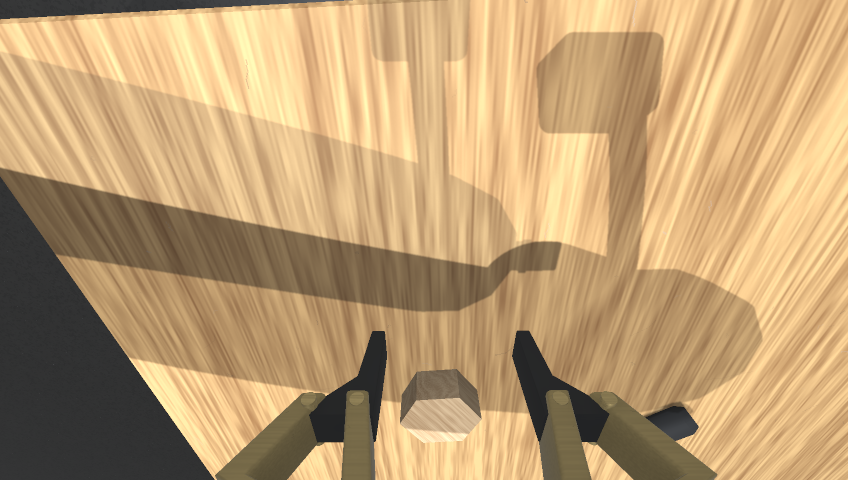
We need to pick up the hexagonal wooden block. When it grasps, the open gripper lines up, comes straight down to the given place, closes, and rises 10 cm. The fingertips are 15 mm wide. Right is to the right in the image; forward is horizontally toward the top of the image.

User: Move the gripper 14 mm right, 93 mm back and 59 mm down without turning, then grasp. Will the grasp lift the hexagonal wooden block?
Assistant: No.

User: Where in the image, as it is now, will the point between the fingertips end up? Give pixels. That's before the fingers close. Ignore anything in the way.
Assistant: (459, 373)

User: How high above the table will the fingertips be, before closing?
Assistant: 7 mm

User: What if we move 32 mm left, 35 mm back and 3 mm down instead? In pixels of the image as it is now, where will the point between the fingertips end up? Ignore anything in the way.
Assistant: (380, 391)

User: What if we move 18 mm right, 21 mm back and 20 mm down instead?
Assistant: (481, 343)
